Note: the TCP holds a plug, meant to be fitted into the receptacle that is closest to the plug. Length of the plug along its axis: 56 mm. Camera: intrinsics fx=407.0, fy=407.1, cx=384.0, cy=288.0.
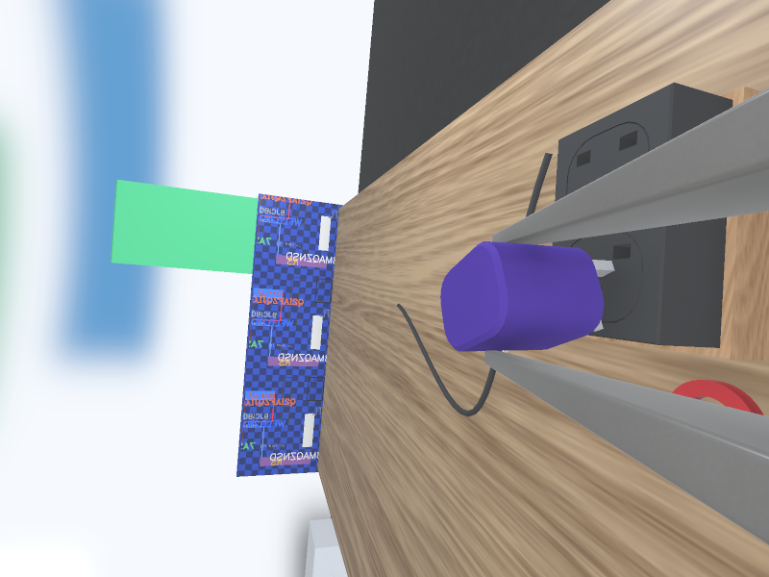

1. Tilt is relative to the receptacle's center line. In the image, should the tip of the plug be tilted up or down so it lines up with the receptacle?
down
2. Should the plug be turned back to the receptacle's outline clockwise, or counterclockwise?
clockwise
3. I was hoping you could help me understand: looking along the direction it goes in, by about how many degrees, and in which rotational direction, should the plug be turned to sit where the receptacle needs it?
21° clockwise
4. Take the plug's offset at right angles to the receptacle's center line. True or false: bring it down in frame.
False
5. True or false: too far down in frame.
True
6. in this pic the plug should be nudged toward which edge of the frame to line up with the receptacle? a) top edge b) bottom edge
a
